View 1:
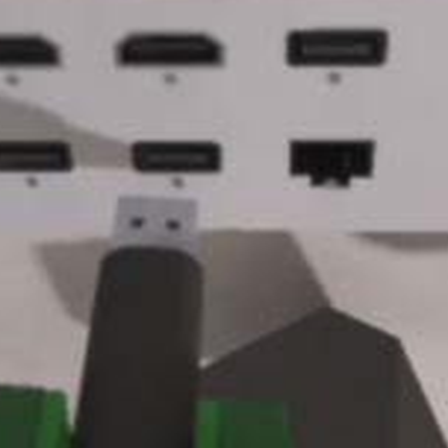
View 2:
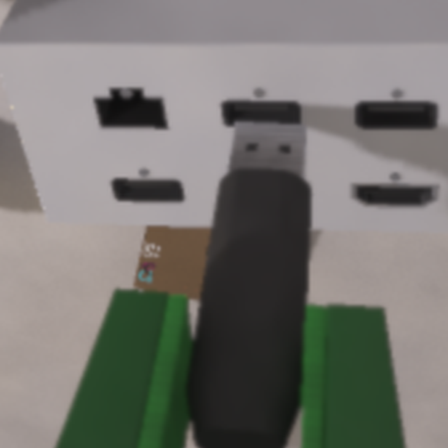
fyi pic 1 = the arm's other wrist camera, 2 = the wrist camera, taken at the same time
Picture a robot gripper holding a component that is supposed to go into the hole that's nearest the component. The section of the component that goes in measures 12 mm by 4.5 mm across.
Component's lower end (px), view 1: [158, 207]
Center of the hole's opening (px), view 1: [176, 157]
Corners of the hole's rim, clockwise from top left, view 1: [136, 145], [216, 145], [217, 169], [138, 169]
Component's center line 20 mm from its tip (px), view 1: [146, 315]
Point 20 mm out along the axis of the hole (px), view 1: [168, 255]
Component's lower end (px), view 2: [271, 132]
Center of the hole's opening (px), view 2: [261, 114]
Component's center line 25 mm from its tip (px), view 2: [257, 260]
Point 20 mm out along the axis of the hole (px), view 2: [250, 204]
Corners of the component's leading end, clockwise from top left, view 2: [235, 120], [307, 124], [306, 143], [235, 139]
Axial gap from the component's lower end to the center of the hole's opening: 7.5 mm
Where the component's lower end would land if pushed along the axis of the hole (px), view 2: [274, 100]
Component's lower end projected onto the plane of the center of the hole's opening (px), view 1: [161, 172]
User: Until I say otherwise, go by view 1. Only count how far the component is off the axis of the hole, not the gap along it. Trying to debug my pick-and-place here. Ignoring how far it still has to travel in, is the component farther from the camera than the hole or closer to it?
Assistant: Farther
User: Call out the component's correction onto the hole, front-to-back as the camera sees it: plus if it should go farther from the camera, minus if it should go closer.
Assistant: -3.5 mm
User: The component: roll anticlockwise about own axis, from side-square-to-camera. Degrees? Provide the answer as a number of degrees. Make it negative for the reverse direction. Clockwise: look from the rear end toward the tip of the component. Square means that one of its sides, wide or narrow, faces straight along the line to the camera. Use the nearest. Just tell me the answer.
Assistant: 4.8
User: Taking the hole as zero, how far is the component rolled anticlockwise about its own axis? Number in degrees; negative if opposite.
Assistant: -3.3
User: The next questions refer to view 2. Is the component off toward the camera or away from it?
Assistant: toward
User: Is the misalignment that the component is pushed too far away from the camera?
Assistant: No
